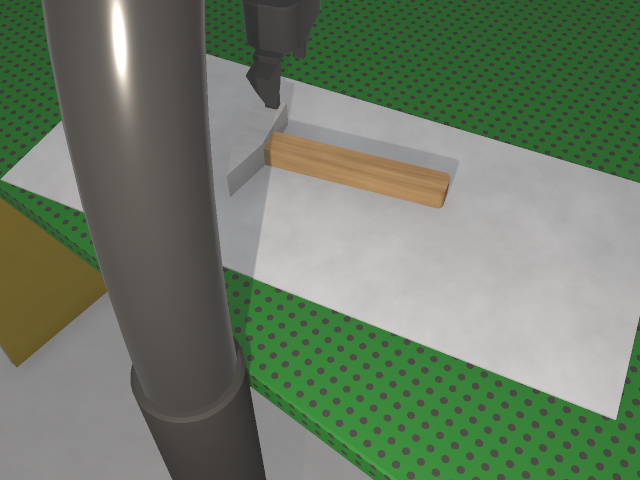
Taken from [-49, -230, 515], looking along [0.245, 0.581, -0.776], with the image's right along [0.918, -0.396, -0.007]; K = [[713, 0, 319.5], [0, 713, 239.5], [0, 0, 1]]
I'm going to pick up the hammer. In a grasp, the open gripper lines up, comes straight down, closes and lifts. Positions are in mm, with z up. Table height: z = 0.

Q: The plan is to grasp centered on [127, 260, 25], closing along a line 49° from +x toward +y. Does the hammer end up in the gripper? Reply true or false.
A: false
